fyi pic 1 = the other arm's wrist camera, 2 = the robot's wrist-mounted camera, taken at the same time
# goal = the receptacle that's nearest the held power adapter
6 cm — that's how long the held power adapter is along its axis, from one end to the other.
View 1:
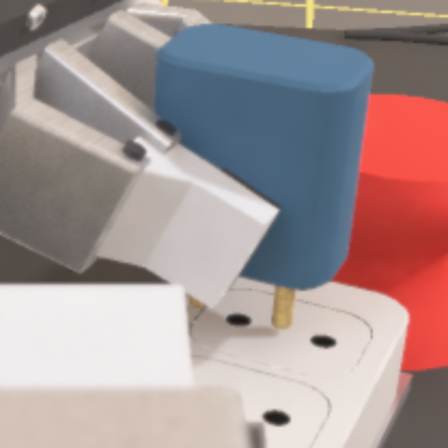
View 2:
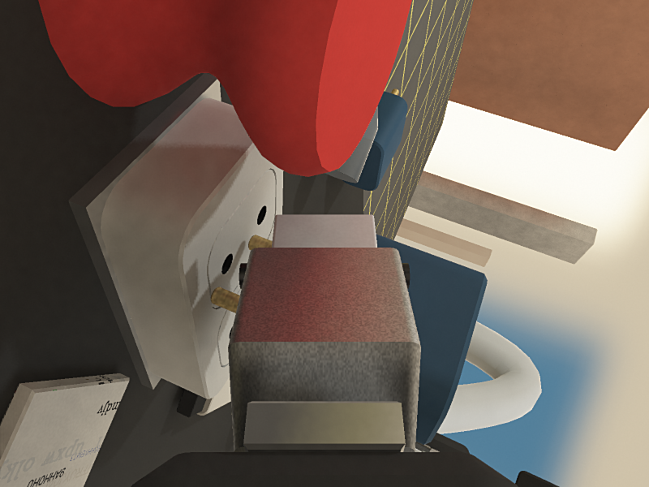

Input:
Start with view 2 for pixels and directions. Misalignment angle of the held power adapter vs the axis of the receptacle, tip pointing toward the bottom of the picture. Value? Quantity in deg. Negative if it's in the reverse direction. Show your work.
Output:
Tip at (233, 266)
50 mm back along its center line: (420, 341)
If it were straight, that would be at (420, 341)
The difference has a component of 0.0 px toward the top of the picture
At about 4.25 px/mm, that's 0.0 / 4.25 = 0.0 mm
Its tail end leans asin(0.0 / 50) = 0° that way
Final answer: 0
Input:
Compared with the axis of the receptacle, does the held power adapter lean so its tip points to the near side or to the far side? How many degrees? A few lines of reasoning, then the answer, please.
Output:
If it were straight, the held power adapter would be seen about 71° from end-on
It's seen about 71° from end-on
Its tail end leans 71 - 71 = 0°
Final answer: 0 deg
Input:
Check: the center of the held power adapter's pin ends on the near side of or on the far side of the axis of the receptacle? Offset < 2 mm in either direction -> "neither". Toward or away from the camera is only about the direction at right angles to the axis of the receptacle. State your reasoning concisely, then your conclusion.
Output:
View 2: tip at (233, 266), receptacle at (245, 238)
View 1: tip at (239, 314), receptacle at (280, 330)
Let g be the gap along the axis, d the offset away from view 2's camera, and s the offset downward in view 2
s ≈ 8.0 mm
In view 2 it looks -0.2 mm out along the axis: 0.94 g + 0.33 d - 0.01 s = -0.2
In view 1 it looks 2.4 mm out along the axis: 0.86 g - 0.47 d - 0.17 s = 2.4
Solving: g = 1.6 mm, d = -5.0 mm
Final answer: near side
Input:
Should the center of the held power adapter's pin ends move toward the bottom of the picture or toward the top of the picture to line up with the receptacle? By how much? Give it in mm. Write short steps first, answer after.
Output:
Tip at (233, 266), receptacle at (245, 238)
Gap along the axis ≈ 1.6 mm
Pushed straight in, it lands at (227, 264)
Its miss has a component of 30.6 px toward the bottom of the picture
Scale that way ≈ 3.85 px/mm
Offset = 30.6 / 3.85 = 7.9 mm
Final answer: 7.9 mm up
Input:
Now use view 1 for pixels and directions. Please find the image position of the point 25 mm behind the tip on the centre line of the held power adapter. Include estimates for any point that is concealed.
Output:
(249, 210)
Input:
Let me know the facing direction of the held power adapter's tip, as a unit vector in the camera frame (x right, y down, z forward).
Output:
[-0.03, 0.88, 0.48]
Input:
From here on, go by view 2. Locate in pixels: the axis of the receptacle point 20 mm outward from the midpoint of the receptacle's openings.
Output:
(314, 265)
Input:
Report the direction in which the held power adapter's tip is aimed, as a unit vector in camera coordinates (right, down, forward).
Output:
[-0.92, -0.35, 0.20]
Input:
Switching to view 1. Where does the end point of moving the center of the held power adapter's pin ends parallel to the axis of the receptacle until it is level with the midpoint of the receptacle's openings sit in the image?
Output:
(238, 321)
